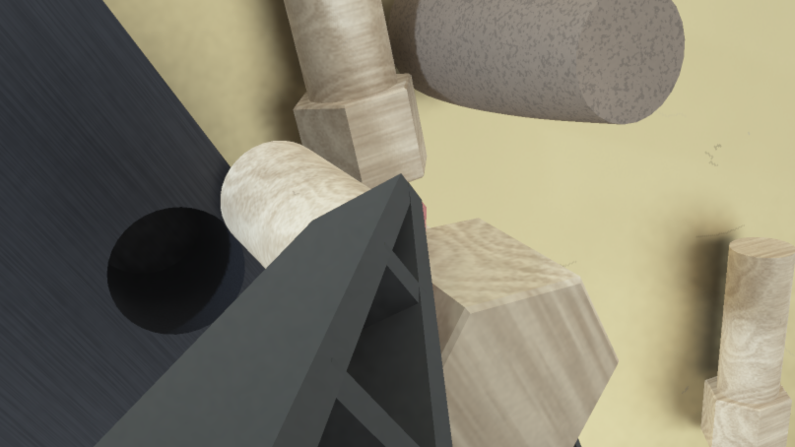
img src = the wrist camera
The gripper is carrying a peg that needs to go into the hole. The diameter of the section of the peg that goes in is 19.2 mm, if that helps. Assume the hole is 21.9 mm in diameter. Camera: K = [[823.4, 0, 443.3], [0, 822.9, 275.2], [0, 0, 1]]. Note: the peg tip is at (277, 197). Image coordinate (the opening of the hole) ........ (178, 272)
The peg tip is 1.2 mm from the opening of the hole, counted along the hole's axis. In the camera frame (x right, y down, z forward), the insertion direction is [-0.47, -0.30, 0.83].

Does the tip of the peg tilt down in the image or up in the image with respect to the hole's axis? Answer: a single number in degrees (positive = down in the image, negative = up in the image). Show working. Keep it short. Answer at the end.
Tip at (277, 197)
50 mm back along its center line: (428, 321)
If it were straight, that would be at (405, 293)
The difference has a component of 33.3 px down in the image
At about 7.8 px/mm, that's 33.3 / 7.8 = 4.3 mm
Its rear end leans asin(4.3 / 50) = 5° that way, so its tip points up in the image
Answer: -5
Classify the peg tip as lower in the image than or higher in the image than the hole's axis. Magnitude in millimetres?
Higher, 10.9 mm
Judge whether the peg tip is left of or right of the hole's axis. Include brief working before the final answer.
Tip at (277, 197), hole at (178, 272)
Gap along the axis ≈ 1.2 mm
Pushed straight in, it lands at (275, 195)
Its miss has a component of 103.3 px right
Scale that way ≈ 6.08 px/mm
Offset = 103.3 / 6.08 = 17.0 mm
Answer: Right
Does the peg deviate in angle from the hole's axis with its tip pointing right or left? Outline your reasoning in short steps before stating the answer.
Tip at (277, 197)
50 mm back along its center line: (428, 321)
If it were straight, that would be at (405, 293)
The difference has a component of 24.5 px right
At about 7.72 px/mm, that's 24.5 / 7.72 = 3.2 mm
Its rear end leans asin(3.2 / 50) = 4° that way, so its tip points left
Answer: Left
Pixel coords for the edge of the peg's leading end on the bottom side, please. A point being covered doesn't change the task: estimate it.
(279, 250)
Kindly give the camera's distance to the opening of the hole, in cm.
14.2 cm
